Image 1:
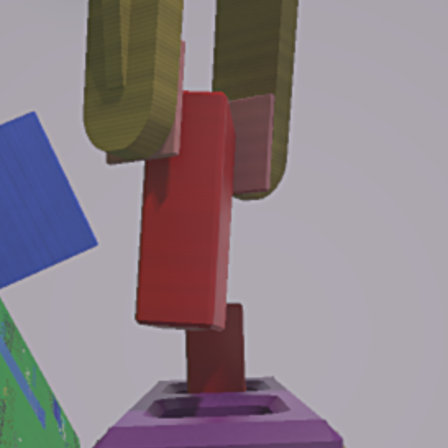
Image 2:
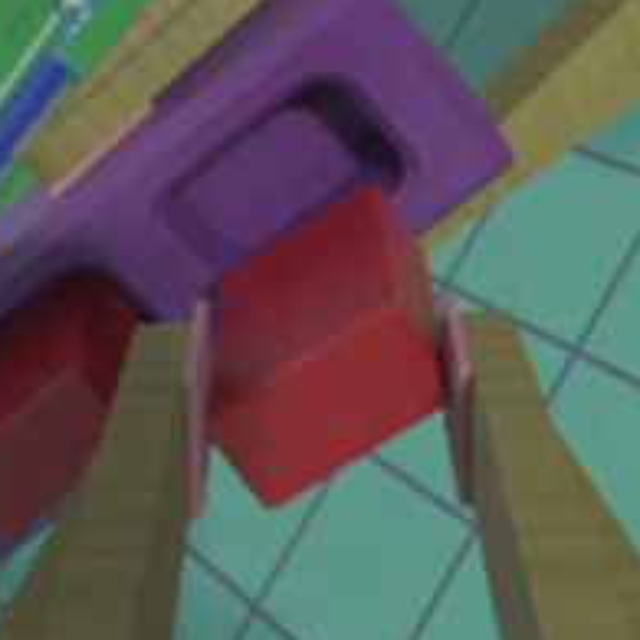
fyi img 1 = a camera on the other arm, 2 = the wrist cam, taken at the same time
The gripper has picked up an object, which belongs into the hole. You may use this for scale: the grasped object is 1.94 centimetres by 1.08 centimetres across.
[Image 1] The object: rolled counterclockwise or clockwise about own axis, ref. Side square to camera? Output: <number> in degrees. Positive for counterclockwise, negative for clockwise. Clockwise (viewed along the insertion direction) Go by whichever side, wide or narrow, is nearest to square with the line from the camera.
-8

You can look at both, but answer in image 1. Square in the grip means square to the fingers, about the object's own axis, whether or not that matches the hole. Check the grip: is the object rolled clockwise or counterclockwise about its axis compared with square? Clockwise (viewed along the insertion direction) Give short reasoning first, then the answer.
Across its tip, its midline runs from (150, 326) to (215, 330)
Square in the fingers, that would run from (158, 327) to (208, 329)
So it's rolled about 32° counterclockwise
Answer: Counterclockwise

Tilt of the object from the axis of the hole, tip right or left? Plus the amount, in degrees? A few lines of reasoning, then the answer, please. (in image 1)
Tip at (183, 328)
30 mm back along its center line: (195, 125)
If it were straight, that would be at (176, 123)
The difference has a component of 18.6 px right
At about 6.82 px/mm, that's 18.6 / 6.82 = 2.7 mm
Its tail end leans asin(2.7 / 30) = 5° that way, so its tip points left
Answer: 5° left

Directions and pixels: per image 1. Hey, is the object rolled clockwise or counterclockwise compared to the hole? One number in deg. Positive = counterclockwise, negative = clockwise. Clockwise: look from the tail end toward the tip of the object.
-6

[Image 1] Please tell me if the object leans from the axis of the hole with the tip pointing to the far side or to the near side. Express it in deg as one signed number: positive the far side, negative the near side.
-1
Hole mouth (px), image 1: (216, 404)
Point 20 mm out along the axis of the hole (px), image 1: (212, 269)
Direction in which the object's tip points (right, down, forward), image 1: [-0.06, 1.00, -0.02]
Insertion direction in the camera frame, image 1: [0.03, 1.00, 0.01]
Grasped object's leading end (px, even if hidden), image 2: (324, 267)
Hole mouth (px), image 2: (286, 197)
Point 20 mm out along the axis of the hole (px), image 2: (299, 275)
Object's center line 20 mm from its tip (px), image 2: (326, 350)
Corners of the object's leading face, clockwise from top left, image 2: (226, 277), (372, 184), (422, 257), (277, 347)
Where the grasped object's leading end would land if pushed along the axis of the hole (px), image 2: (315, 223)
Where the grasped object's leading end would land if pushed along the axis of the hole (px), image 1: (185, 406)

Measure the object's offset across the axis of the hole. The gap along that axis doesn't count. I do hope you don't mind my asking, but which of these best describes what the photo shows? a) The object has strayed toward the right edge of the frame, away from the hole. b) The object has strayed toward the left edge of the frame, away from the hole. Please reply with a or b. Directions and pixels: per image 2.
a

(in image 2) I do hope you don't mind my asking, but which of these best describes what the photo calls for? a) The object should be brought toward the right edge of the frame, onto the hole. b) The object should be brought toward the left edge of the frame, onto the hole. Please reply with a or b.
b
